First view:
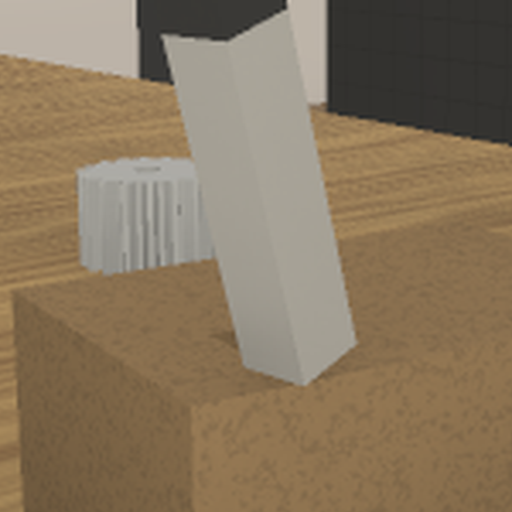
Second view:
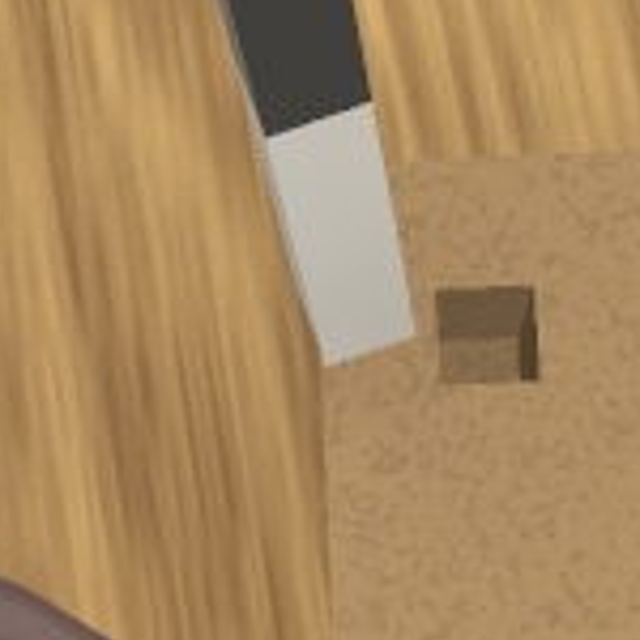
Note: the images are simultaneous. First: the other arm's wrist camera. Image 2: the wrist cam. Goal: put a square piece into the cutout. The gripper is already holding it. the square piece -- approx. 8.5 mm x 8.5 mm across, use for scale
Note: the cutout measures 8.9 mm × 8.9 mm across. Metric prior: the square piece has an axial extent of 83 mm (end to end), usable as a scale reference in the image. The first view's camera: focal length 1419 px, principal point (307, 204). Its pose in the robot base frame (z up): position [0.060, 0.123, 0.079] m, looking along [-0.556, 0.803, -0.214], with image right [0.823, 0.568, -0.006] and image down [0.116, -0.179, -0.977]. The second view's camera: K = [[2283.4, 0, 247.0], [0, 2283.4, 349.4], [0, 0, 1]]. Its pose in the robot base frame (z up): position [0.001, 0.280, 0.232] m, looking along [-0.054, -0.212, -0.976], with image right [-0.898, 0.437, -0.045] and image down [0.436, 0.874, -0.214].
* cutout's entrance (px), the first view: (263, 338)
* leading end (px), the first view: (300, 355)
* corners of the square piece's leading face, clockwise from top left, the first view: (243, 367), (296, 326), (356, 343), (304, 386)
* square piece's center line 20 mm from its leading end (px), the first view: (261, 184)
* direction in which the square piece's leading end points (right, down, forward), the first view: [0.19, 0.88, 0.43]
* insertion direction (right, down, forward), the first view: [0.01, 0.98, 0.21]
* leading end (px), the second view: (356, 312)
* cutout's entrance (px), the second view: (487, 335)
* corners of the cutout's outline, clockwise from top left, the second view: (435, 289), (534, 284), (540, 381), (440, 385)
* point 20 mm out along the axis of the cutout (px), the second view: (501, 281)
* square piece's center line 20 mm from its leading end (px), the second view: (329, 195)
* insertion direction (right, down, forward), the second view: [0.05, 0.21, 0.98]
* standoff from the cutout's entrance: 0.17 cm
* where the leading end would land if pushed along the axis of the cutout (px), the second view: (356, 316)
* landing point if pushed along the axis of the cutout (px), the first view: (300, 370)
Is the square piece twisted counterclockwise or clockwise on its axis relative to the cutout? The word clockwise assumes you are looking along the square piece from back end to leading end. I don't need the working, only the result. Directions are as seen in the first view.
counterclockwise
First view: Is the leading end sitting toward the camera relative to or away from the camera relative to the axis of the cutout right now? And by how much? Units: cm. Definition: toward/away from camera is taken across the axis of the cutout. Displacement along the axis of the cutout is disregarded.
toward, 1.13 cm
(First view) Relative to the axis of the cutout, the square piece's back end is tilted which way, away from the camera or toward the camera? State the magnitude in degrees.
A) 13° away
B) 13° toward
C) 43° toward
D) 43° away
B
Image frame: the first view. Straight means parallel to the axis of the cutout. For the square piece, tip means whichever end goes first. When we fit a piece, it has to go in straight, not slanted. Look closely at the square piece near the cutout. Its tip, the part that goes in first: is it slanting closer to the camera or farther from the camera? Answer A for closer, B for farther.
B
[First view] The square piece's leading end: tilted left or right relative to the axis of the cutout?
right
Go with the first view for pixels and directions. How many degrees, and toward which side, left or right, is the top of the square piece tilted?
11 degrees, left
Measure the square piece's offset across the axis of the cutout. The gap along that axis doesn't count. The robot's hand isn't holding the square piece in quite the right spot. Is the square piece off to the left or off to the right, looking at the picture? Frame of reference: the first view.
It's off to the right.
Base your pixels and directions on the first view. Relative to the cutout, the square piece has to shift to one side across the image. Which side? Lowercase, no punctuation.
left
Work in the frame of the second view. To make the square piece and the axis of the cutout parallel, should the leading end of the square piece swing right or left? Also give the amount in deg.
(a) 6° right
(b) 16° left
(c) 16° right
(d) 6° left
d
